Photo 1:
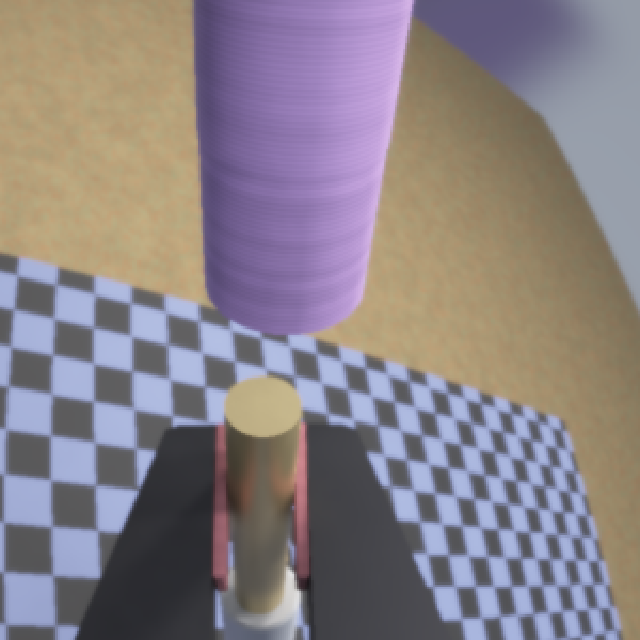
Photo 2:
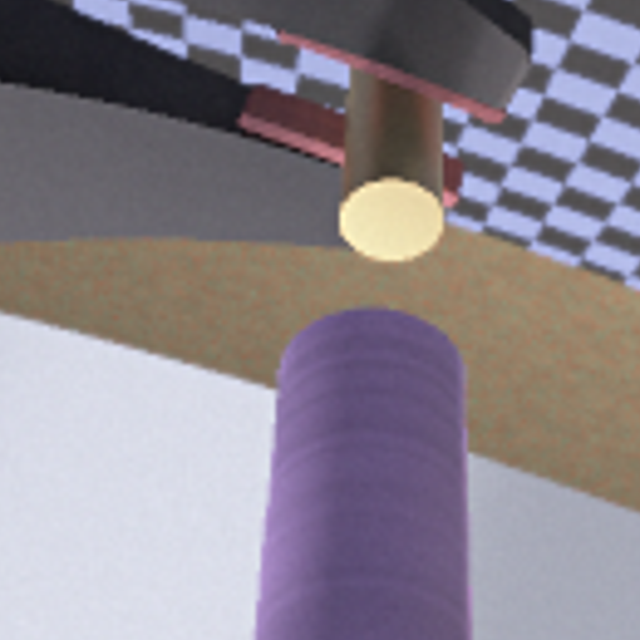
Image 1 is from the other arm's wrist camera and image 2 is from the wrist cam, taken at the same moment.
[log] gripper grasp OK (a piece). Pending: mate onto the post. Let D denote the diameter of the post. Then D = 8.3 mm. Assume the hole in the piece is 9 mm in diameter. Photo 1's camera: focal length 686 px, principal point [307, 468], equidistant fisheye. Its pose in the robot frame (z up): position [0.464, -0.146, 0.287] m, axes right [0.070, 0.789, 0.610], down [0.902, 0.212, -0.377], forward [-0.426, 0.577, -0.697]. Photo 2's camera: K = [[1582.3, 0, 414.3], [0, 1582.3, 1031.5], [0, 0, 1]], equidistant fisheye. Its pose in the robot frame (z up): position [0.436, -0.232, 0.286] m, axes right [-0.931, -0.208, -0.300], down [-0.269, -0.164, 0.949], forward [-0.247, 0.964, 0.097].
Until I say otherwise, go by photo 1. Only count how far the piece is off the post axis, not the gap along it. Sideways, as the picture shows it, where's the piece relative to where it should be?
Too far right
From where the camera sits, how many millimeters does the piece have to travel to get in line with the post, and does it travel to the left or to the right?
1.5 mm, to the left
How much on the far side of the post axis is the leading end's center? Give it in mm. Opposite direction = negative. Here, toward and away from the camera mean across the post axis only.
-0.6
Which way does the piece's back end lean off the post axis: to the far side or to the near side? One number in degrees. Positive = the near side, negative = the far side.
0
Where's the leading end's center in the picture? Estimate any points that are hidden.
[284, 281]
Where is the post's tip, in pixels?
[262, 405]
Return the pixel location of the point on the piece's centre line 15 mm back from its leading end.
[293, 128]
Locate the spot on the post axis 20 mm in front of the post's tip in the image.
[267, 257]
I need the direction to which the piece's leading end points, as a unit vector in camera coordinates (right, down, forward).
[-0.07, 0.55, 0.83]
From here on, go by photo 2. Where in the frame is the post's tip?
[391, 221]
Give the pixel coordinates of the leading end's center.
[372, 374]
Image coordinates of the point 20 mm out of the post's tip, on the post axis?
[387, 383]
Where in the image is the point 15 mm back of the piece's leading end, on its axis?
[367, 521]
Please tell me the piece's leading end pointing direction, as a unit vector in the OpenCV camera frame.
[0.01, -0.91, 0.41]
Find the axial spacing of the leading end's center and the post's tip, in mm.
17.8
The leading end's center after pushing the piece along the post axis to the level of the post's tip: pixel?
[377, 232]
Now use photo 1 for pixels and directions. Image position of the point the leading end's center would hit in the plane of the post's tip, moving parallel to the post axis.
[277, 410]
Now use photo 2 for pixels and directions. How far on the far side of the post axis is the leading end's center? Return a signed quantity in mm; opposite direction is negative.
1.2
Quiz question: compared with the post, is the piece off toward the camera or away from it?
Away from it
